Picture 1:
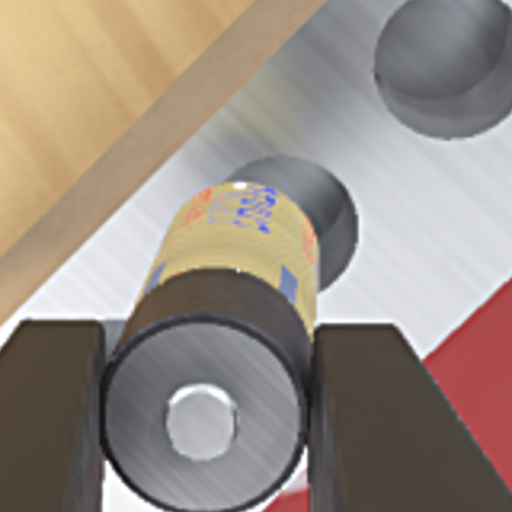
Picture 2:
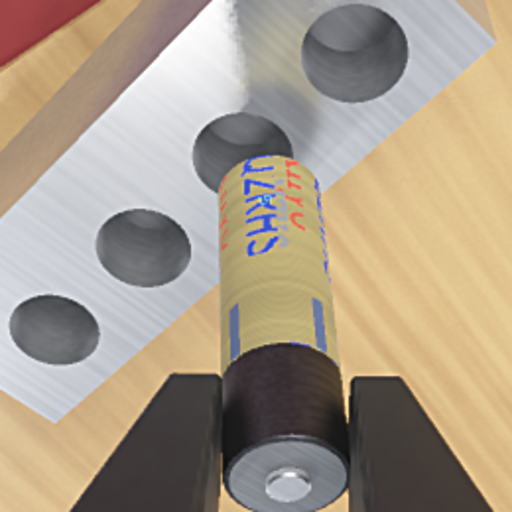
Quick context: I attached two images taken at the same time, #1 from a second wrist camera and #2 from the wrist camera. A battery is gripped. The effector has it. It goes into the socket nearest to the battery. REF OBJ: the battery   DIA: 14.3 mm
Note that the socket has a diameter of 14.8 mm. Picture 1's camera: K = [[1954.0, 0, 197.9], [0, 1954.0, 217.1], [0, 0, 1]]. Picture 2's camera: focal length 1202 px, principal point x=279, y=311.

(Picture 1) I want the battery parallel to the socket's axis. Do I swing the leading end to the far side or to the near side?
Near side
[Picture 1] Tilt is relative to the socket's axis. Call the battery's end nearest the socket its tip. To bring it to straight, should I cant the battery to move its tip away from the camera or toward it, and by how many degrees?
Tip toward the camera, 6°
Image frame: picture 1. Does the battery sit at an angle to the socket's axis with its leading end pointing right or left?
Right
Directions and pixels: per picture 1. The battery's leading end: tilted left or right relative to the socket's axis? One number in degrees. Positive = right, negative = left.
3
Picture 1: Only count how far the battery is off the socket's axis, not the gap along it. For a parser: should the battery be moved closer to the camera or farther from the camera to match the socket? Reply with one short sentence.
It should be moved farther from the camera.
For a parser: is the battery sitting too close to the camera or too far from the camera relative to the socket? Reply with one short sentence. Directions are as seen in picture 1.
It is too close to the camera.
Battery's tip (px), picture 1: x=240, y=257
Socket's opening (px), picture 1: x=281, y=230
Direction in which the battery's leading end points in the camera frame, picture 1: [0.07, -0.19, 0.98]
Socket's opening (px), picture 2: x=242, y=157
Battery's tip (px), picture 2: x=269, y=195
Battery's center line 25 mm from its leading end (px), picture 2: x=277, y=320
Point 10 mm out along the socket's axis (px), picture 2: x=239, y=194
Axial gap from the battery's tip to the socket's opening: 9.6 mm
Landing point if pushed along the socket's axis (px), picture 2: x=270, y=159
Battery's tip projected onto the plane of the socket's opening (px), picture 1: x=239, y=226
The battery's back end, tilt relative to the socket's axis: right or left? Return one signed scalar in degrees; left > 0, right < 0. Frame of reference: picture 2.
-4
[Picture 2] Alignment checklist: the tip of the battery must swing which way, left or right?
right
